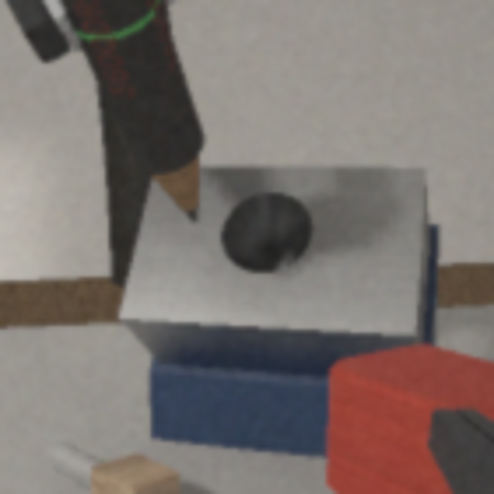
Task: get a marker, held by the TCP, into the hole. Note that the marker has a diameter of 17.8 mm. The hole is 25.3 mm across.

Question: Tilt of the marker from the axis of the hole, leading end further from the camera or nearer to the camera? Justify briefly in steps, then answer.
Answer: Leading end at (195, 220)
50 mm back along its center line: (141, 79)
If it were straight, that would be at (125, 97)
The difference has a component of 10.0 px further from the camera
At about 3.33 px/mm, that's 10.0 / 3.33 = 3.0 mm
Its rear end leans asin(3.0 / 50) = 3° that way, so its leading end points nearer to the camera
So: Nearer
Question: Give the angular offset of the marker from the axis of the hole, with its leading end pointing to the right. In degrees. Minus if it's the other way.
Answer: -5
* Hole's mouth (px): (266, 231)
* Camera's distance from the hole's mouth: 21.6 cm
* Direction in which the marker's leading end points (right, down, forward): [0.28, 0.51, 0.82]
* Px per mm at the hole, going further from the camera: 3.2
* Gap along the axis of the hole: 14.6 mm
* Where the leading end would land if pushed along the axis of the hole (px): (210, 247)
